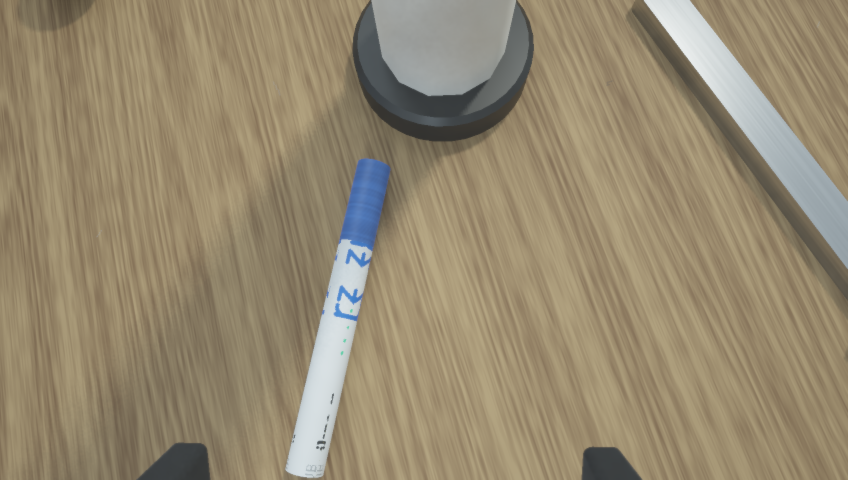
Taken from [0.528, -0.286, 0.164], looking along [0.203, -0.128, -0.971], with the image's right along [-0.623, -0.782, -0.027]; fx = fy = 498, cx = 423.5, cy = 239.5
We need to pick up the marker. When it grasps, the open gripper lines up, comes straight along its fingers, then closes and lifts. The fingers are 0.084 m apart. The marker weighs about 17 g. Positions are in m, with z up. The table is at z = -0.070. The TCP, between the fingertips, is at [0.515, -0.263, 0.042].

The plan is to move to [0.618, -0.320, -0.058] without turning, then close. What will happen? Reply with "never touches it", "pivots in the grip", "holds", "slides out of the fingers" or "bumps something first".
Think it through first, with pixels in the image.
Open fingertips: [287, 164] and [462, 163]
Their height above the table: 0.012 m
Way in: clear.
The fingers overlap it by 0.007 m from their tips.
Width at the pads: 0.016 m
Once gripped, the pads press on it about 20° from head-on.
Weight: about 17 g
Center of mass: [342, 307]
The pads can hold that.
Answer: holds

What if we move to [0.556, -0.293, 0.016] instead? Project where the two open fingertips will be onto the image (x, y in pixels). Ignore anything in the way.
[261, 270] and [539, 270]

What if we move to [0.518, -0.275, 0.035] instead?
[259, 420] and [604, 423]
